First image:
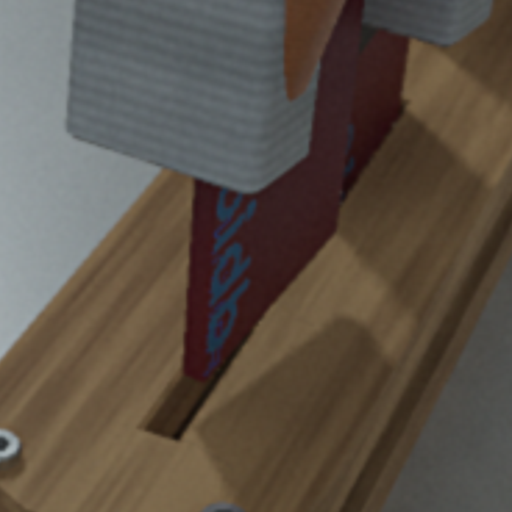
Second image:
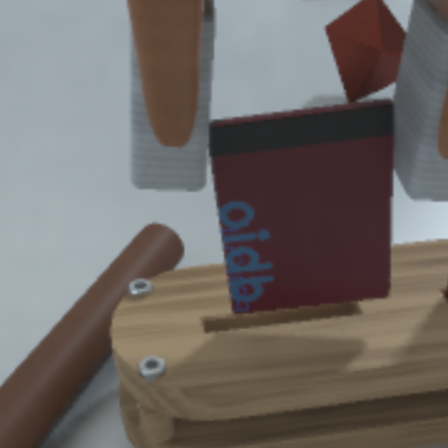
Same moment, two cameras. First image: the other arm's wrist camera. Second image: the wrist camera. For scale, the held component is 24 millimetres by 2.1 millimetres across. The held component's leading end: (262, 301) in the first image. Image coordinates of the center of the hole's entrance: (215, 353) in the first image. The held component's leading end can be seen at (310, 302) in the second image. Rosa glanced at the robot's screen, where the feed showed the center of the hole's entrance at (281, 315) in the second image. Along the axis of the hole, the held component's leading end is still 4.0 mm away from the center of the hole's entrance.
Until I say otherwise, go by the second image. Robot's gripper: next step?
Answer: Tilt the held component's tail end 6 deg right and 3 deg away from the camera, pivoting on its leading end. Twist it 8 deg counterclockwise, as seen from its tail end. Move the held component 0.4 cm left and 0.1 cm away from the camera. Then guide it straight in.
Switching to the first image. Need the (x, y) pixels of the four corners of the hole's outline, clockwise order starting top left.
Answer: (248, 277), (281, 287), (178, 438), (142, 427)
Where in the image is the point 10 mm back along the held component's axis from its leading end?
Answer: (270, 210)
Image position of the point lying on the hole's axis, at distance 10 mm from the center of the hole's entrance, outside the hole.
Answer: (225, 256)
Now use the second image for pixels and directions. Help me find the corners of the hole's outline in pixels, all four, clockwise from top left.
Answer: (202, 318), (354, 300), (360, 312), (205, 331)
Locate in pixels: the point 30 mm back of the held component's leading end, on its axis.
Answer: (299, 126)
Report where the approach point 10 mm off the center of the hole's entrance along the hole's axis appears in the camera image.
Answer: (284, 264)
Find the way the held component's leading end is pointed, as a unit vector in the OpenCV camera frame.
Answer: [0.12, 0.78, 0.61]
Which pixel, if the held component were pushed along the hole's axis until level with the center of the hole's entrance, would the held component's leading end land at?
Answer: (308, 322)
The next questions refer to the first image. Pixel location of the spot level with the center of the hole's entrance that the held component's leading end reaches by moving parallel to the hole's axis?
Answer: (258, 339)
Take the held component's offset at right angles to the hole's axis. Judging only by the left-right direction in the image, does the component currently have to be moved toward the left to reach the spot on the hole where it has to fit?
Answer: Yes
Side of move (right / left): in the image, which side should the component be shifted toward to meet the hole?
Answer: Left
